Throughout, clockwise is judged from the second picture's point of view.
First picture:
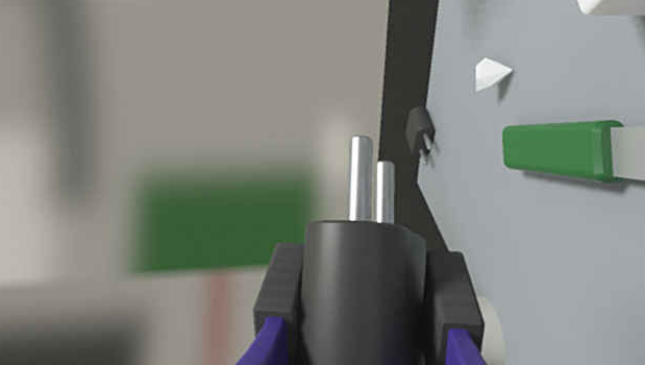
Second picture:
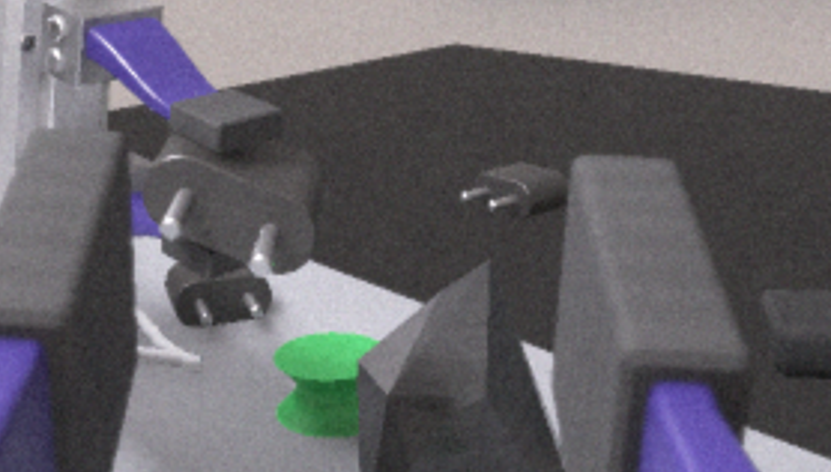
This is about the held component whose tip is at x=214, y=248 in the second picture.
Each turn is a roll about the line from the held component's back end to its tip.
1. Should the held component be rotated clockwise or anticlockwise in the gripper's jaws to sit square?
Anticlockwise
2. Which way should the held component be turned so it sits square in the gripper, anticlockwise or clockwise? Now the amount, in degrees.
Anticlockwise, 15°
